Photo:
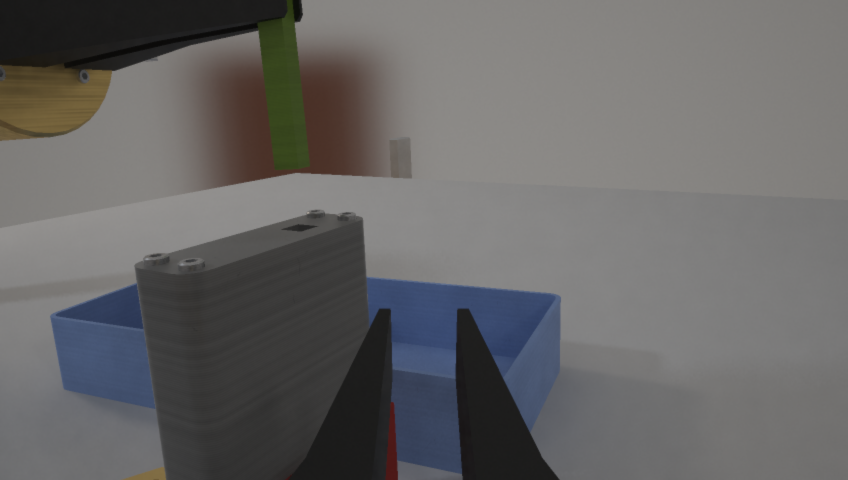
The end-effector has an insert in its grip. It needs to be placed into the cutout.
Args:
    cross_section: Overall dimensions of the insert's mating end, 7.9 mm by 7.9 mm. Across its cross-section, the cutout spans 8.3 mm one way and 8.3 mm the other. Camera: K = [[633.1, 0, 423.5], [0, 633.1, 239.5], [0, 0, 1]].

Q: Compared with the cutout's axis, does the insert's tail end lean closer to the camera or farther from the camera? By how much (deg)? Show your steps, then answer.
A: If it were straight, the insert would be seen about 84° from end-on
It's seen about 86° from end-on
Its tail end leans 86 - 84 = 2° farther from the camera, so its tip points closer to the camera
=> 2° farther
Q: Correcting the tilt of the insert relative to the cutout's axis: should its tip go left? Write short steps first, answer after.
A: Tip at (292,168)
30 mm back along its center line: (281,66)
If it were straight, that would be at (284,66)
The difference has a component of 2.8 px left
At about 3.46 px/mm, that's 2.8 / 3.46 = 0.8 mm
Its tail end leans asin(0.8 / 30) = 2° that way, so its tip points right
=> Yes
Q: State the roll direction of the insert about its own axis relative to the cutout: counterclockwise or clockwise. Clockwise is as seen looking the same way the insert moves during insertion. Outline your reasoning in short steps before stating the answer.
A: Across its tip, its midline runs from (281,168) to (304,167)
Matched to the cutout, that would run from (283,168) to (302,167)
So it's rolled about 15° counterclockwise
=> Counterclockwise
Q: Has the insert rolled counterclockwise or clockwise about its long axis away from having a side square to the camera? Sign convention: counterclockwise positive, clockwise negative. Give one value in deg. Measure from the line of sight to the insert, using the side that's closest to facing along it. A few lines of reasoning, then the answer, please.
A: Across its tip, its midline runs from (281,168) to (304,167)
Square to the camera, that would run from (279,169) to (305,166)
So it's rolled about 28° clockwise
=> -28
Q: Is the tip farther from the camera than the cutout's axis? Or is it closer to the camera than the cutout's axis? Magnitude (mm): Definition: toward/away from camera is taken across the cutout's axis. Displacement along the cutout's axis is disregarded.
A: 2.8 mm farther
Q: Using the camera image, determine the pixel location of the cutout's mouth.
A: (299,227)
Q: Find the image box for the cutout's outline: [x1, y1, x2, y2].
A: [280, 224, 318, 231]
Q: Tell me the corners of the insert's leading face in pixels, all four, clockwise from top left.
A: (274,170), (287,167), (310,166), (298,168)
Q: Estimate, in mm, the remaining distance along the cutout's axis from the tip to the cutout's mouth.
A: 18.1 mm
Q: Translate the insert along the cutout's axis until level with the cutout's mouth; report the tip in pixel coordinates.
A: (297,226)
